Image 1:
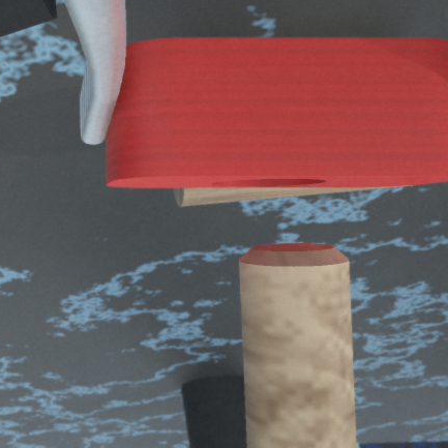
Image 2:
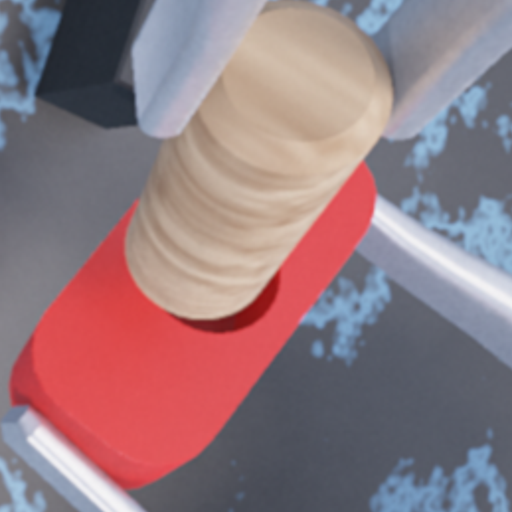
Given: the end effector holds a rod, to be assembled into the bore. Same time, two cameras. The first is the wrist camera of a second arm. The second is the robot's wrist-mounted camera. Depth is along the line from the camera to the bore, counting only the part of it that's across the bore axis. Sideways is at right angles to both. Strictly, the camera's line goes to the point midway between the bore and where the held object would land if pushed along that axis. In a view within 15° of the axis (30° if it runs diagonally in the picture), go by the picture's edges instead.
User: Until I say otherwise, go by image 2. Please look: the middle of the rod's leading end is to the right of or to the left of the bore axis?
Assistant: Left
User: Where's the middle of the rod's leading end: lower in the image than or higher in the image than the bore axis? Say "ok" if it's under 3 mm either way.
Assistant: ok
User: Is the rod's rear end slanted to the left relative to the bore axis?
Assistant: Yes
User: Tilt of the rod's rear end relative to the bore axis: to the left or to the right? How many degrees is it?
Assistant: Left, 5°
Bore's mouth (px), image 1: (267, 182)
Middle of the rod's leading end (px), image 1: (291, 247)
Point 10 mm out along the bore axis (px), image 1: (268, 247)
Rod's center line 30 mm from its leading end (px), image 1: (299, 435)
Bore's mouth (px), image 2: (212, 267)
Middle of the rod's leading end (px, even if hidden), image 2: (194, 255)
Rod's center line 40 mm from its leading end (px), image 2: (280, 105)
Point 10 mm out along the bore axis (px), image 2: (237, 240)
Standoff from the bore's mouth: 10.0 mm
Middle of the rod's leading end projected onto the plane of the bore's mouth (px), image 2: (171, 281)
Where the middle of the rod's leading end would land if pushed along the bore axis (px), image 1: (290, 184)
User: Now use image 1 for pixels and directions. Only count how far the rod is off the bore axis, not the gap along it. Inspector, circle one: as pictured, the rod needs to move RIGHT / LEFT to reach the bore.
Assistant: Left
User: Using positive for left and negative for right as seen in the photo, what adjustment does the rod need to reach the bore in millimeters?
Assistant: +3.4 mm
